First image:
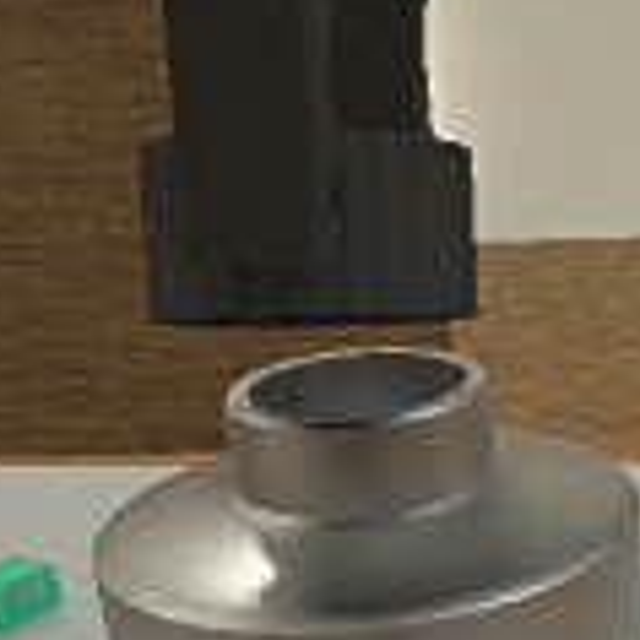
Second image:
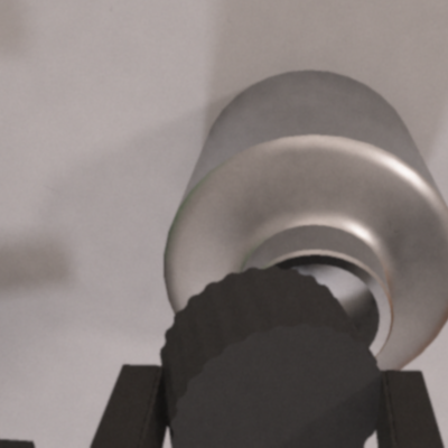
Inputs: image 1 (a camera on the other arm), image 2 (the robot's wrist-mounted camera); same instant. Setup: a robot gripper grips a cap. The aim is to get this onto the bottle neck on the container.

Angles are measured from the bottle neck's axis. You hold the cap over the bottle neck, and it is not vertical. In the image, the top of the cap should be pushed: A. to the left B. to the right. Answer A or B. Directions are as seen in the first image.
A
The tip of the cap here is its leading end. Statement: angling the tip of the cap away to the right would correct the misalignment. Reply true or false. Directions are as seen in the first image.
true
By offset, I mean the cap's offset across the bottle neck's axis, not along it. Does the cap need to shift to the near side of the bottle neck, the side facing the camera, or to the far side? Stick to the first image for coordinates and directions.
far
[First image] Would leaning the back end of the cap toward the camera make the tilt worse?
No
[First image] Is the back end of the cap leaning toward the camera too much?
No
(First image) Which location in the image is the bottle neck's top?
(358, 382)
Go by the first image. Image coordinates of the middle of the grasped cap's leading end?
(318, 321)
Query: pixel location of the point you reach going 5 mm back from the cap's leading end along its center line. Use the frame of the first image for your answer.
(316, 285)
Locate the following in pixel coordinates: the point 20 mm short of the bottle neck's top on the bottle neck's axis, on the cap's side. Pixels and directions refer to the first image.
(343, 254)
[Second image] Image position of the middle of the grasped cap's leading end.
(256, 350)
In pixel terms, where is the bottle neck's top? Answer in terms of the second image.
(314, 321)
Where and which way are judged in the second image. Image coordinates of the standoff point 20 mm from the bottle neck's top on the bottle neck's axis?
(316, 372)
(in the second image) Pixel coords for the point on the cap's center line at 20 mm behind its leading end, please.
(278, 407)
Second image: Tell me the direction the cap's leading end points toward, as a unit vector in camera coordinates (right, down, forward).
[-0.28, -0.37, 0.89]
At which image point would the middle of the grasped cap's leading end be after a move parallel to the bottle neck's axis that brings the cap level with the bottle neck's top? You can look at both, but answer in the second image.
(259, 317)
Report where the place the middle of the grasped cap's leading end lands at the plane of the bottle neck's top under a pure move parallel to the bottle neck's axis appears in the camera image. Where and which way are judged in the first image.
(330, 410)
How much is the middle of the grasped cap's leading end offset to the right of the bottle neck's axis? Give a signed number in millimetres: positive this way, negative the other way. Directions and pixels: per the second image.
-14.1
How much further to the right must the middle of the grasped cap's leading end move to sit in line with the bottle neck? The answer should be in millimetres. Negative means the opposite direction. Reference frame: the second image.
14.1
